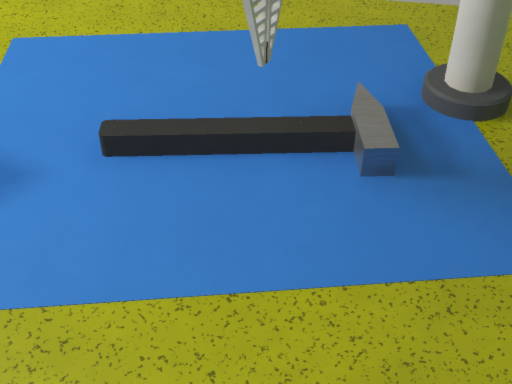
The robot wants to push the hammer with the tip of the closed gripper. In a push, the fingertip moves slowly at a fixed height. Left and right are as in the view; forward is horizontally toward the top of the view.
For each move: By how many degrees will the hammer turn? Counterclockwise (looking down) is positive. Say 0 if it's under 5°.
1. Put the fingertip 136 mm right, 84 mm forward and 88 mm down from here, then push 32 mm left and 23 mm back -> 0
